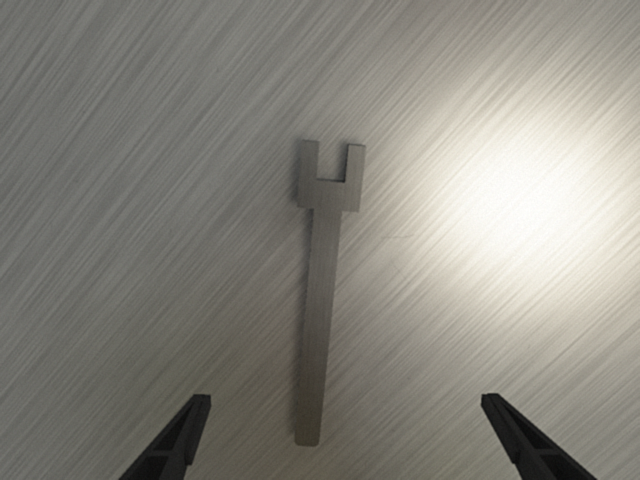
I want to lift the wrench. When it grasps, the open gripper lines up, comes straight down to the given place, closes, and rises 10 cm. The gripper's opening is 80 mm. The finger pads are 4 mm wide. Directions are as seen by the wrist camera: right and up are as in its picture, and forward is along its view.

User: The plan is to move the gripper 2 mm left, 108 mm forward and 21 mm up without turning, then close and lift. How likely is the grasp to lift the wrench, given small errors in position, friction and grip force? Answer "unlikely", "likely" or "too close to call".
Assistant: too close to call

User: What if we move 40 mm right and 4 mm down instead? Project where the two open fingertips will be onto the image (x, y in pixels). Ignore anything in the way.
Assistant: [347, 415] and [615, 414]

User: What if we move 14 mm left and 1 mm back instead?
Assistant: [162, 400] and [433, 399]

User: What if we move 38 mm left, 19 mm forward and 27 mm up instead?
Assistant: [109, 301] and [350, 301]

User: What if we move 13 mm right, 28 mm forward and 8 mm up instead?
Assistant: [265, 351] and [492, 351]

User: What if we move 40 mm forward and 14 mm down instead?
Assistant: [233, 403] and [447, 403]

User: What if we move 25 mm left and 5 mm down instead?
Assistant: [128, 417] and [398, 416]
